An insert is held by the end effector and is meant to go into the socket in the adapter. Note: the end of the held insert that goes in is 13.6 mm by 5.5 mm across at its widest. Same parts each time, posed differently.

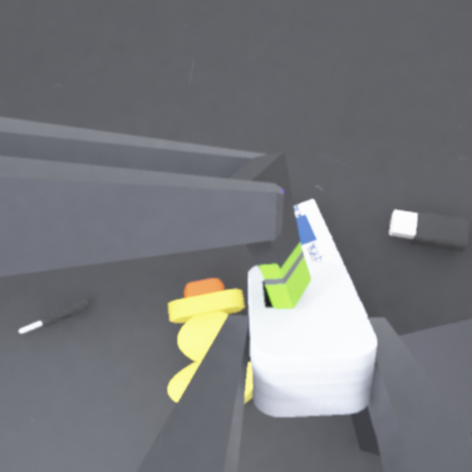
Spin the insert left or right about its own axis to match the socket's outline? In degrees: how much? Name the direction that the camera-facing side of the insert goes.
Right, 28 deg

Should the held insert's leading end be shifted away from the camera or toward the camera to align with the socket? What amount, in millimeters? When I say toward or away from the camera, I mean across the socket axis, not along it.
Away, 3.1 mm

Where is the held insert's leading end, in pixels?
[294, 294]

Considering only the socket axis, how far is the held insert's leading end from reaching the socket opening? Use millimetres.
1.6 mm

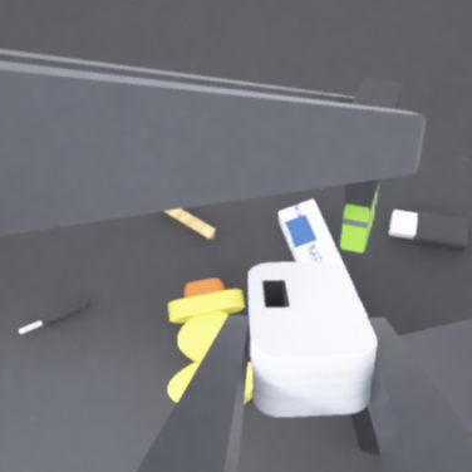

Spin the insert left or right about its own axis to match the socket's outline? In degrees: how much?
Right, 22 deg

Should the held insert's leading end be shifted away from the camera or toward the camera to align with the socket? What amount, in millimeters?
Away, 0.3 mm

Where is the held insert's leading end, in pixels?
[357, 233]

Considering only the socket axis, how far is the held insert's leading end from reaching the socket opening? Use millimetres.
17.7 mm

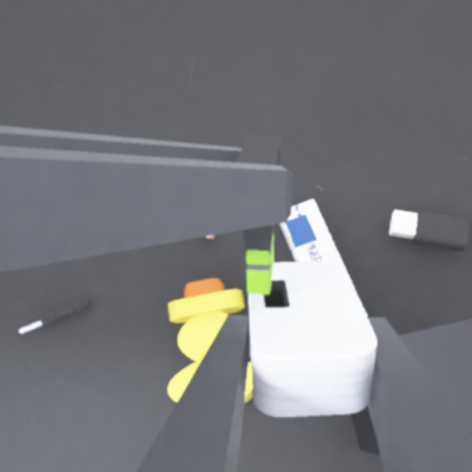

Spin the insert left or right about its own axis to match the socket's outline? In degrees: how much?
Right, 8 deg

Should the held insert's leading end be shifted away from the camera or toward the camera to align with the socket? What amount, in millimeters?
Away, 0.7 mm

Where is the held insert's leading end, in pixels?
[261, 278]

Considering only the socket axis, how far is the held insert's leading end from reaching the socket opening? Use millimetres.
4.7 mm
